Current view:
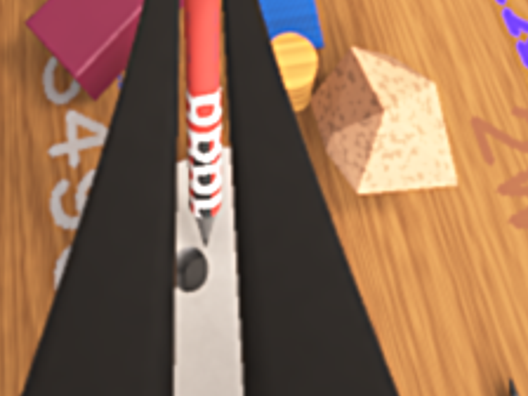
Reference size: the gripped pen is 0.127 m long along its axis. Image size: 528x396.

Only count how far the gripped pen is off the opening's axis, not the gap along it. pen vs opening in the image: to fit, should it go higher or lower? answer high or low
low
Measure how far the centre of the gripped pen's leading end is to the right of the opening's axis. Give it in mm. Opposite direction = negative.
4.8
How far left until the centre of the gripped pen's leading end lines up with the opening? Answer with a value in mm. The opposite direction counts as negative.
4.8
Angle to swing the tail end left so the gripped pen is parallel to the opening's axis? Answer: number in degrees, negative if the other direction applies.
5
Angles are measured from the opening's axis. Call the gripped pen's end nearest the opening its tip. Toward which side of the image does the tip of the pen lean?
Left
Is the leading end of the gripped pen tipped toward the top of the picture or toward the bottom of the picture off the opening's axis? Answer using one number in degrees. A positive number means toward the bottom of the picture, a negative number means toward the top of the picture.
32
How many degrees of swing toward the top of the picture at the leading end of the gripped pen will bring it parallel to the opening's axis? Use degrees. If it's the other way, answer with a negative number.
32
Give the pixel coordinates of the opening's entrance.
(189, 269)
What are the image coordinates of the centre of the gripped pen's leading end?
(205, 245)
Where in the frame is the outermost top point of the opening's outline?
(189, 246)
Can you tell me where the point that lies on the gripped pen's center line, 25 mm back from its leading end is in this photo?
(204, 176)
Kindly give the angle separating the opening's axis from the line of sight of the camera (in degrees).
9
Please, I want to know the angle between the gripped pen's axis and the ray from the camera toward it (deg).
38
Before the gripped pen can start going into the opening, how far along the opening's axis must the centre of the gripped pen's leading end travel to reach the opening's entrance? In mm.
Hard to tell when looking along the axis: about 0 to 10 mm. A look from the side would help.
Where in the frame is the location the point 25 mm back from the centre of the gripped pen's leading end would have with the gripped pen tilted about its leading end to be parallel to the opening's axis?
(193, 233)
